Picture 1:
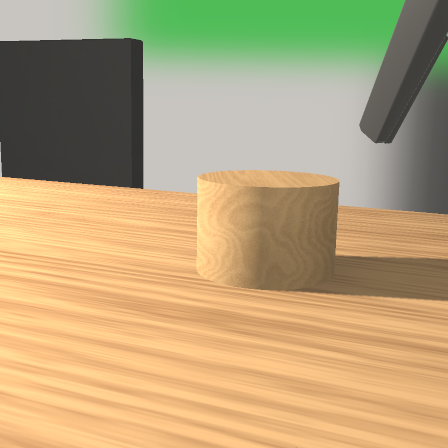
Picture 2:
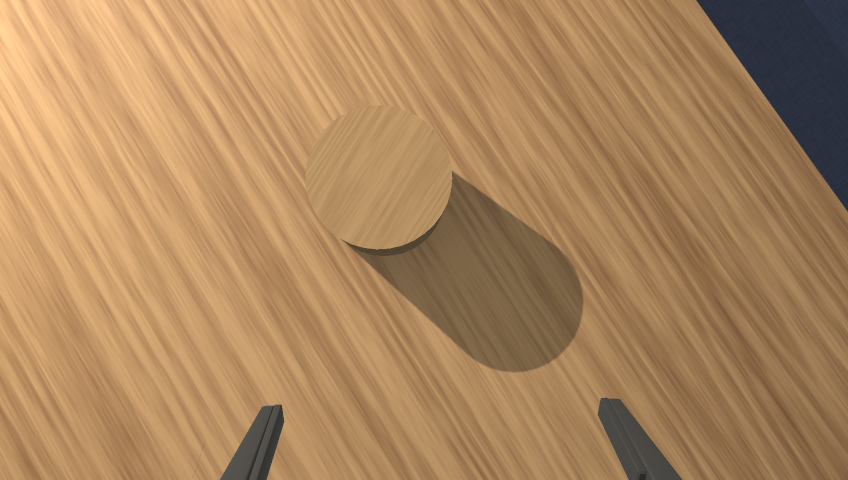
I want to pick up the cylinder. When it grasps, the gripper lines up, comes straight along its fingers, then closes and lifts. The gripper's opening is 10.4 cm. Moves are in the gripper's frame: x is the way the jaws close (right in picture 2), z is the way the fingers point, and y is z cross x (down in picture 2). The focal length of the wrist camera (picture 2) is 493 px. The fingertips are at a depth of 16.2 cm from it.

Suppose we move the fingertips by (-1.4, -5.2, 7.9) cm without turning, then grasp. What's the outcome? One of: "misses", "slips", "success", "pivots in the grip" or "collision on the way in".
success

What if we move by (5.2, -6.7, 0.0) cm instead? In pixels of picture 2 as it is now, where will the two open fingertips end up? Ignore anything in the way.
(446, 220) and (817, 216)
